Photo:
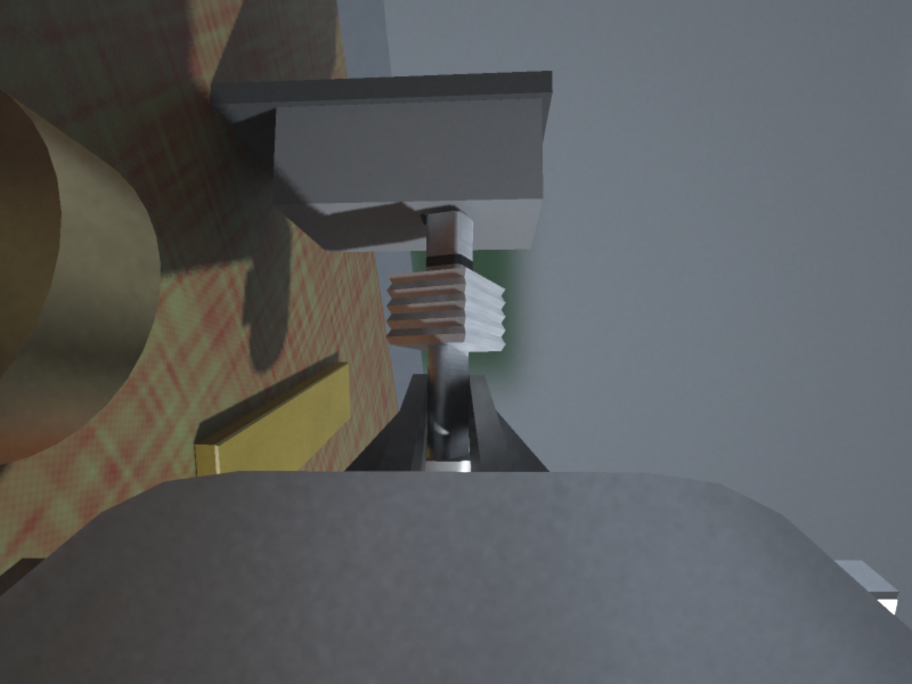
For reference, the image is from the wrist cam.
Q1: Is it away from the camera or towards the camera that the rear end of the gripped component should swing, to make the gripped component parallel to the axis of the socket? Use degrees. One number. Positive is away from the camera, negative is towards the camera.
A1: 0
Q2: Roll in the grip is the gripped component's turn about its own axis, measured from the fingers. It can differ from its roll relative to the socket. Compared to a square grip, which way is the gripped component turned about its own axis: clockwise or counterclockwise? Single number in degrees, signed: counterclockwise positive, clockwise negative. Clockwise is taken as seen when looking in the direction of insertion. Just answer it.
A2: 25
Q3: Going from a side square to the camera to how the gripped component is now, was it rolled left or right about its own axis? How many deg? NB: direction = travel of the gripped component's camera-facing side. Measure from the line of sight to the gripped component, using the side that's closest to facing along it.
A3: 25° left
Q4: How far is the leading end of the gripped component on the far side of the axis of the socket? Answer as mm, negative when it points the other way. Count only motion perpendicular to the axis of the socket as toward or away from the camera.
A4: -6.6
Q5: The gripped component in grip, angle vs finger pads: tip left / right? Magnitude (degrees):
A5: 0°
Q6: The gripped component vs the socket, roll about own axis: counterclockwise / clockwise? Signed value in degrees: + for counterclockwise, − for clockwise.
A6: 20
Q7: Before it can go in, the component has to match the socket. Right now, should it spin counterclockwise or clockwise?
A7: clockwise
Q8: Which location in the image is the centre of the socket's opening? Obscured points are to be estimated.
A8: (440, 219)
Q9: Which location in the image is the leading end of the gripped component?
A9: (450, 218)
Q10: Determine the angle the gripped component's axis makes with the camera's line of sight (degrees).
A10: 71
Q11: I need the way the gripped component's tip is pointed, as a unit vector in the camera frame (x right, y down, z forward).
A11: [0.01, -0.99, 0.11]
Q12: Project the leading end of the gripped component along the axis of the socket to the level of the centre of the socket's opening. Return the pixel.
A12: (450, 211)
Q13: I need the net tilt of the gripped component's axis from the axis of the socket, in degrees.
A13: 0
